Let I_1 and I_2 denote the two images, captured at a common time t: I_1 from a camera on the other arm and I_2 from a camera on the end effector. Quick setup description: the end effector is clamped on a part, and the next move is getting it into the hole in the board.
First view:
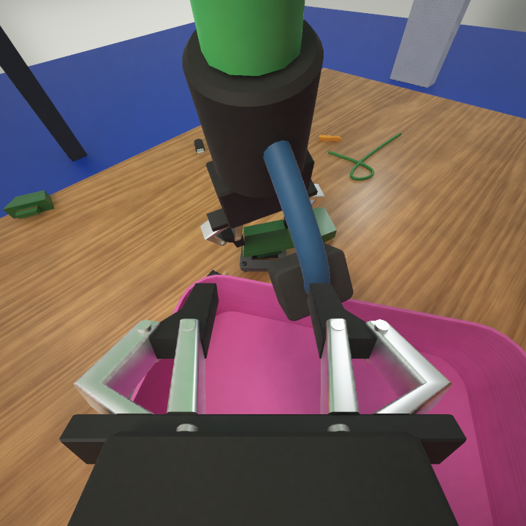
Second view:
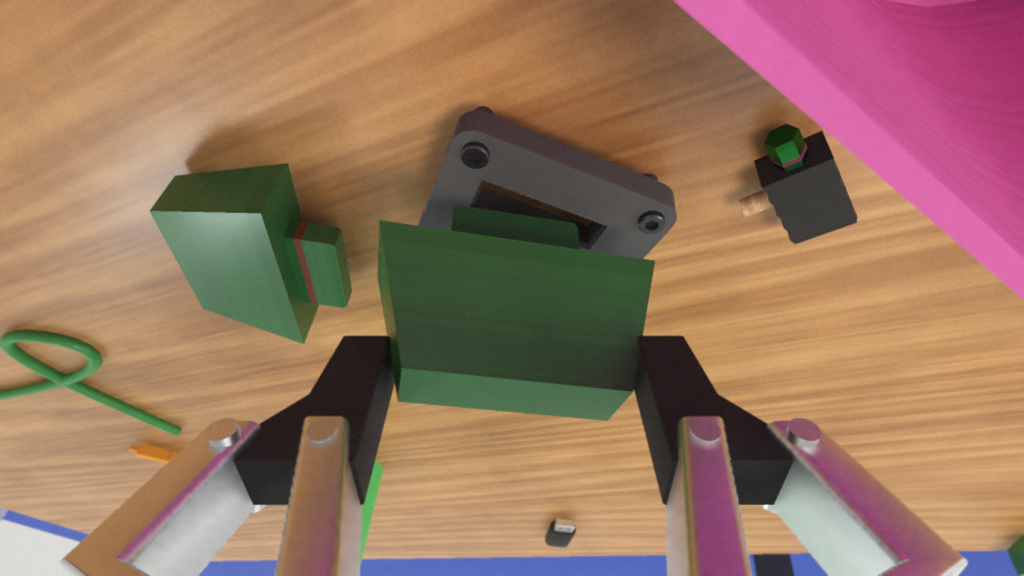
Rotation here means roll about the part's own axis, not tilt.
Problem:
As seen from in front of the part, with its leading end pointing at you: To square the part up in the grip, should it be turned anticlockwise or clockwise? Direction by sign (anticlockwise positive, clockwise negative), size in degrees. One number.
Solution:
-12
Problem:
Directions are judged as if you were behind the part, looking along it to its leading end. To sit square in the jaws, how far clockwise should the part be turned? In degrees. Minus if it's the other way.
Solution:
-12
